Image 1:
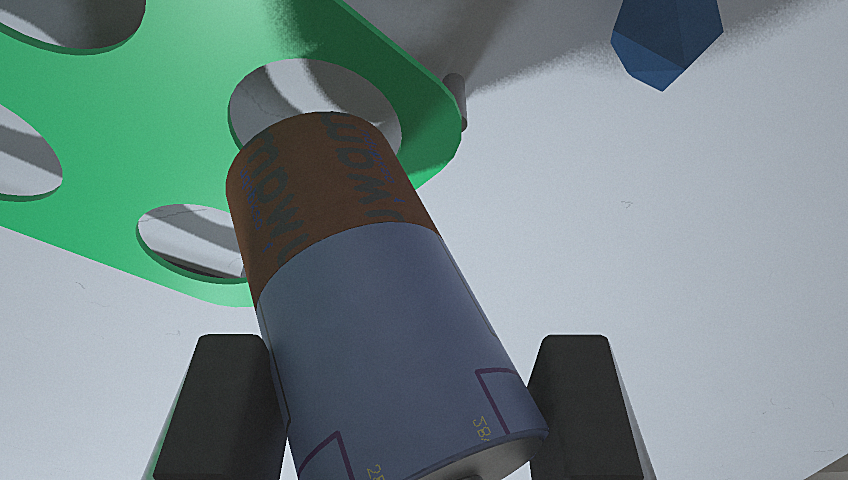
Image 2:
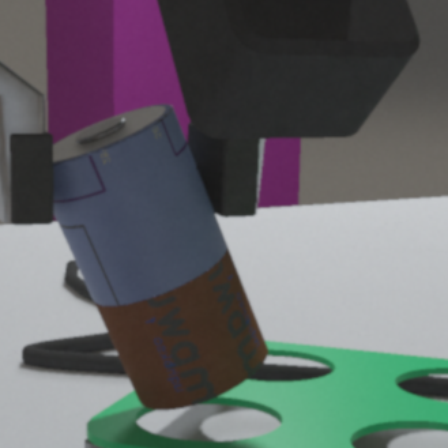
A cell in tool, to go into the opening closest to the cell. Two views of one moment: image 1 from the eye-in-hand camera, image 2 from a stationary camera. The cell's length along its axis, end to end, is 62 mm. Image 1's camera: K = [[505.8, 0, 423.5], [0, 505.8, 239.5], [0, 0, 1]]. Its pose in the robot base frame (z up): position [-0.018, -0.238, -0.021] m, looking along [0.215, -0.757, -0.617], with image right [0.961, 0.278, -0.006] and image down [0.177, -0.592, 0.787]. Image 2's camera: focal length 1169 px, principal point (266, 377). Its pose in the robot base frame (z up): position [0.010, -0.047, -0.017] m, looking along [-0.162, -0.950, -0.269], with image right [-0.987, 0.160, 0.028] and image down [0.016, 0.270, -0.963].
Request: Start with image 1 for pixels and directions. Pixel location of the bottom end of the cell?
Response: (313, 180)
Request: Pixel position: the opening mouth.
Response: (316, 135)
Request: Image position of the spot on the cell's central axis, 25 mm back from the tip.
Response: (353, 279)
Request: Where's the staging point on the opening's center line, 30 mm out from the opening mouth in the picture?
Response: (291, 253)
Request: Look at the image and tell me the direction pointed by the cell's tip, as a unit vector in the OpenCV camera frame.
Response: [-0.39, -0.73, 0.56]
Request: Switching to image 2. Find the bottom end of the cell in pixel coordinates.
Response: (203, 373)
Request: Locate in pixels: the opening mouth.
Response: (209, 417)
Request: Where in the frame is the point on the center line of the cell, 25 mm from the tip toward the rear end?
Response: (164, 280)
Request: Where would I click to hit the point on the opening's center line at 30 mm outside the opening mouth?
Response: (211, 293)
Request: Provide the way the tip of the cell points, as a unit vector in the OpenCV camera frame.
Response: [0.34, 0.85, 0.40]
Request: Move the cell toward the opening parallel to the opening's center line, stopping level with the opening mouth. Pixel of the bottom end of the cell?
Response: (202, 413)
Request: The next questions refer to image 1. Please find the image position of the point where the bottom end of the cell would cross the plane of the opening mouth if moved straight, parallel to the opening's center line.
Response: (320, 146)
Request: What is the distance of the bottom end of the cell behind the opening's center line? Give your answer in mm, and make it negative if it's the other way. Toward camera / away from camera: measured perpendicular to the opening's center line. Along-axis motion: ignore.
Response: +2.8
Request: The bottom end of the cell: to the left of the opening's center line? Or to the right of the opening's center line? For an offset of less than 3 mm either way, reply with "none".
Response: none
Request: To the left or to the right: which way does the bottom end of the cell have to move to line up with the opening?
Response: Left
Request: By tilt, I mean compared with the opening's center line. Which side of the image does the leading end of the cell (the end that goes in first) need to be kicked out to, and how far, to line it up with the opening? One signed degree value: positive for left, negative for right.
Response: -23°
